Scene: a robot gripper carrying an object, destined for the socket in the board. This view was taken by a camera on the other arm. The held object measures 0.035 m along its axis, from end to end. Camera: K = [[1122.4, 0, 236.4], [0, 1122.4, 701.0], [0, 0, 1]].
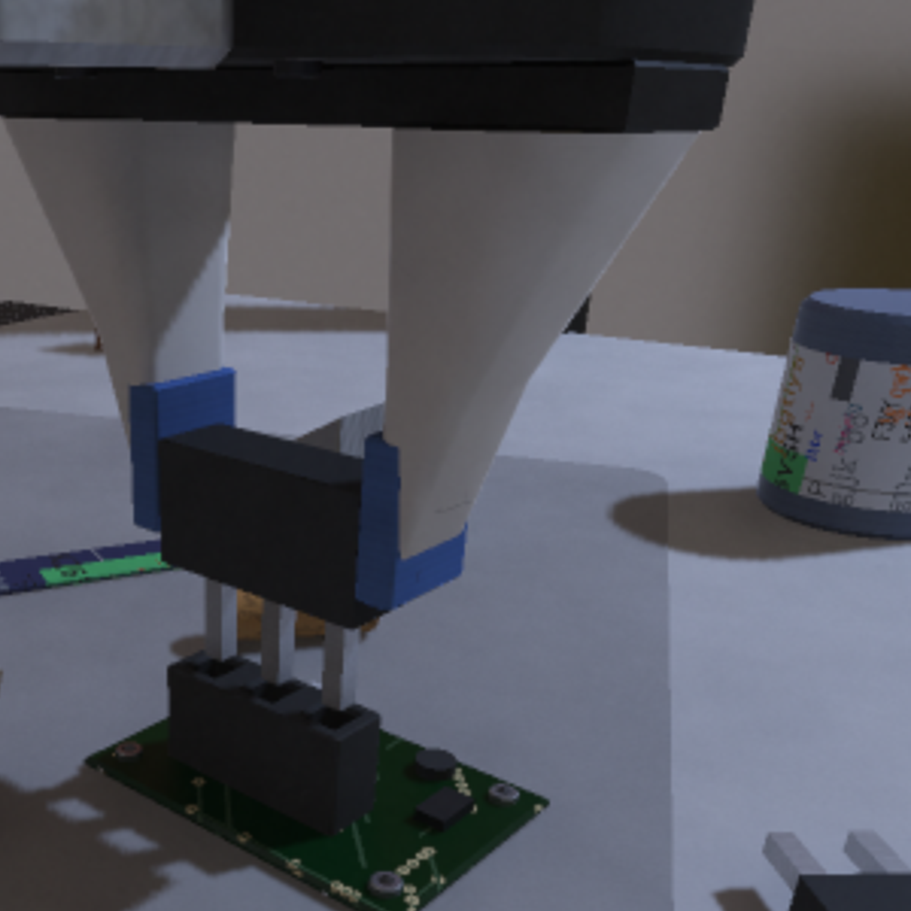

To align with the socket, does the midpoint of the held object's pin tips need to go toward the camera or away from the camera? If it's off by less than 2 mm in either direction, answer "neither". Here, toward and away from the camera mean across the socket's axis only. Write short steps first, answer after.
Leading end at [276, 677], socket at [270, 688]
Gap along the axis ≈ 1.7 mm
Pushed straight in, it lands at [276, 687]
Its miss has a component of 1.0 px away from the camera
Scale that way ≈ 2.95 px/mm
Offset = 1.0 / 2.95 = 0.3 mm
Answer: neither
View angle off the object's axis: 63°
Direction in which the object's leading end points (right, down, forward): [-0.01, 0.88, 0.48]
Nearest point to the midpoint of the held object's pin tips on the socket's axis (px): [270, 678]
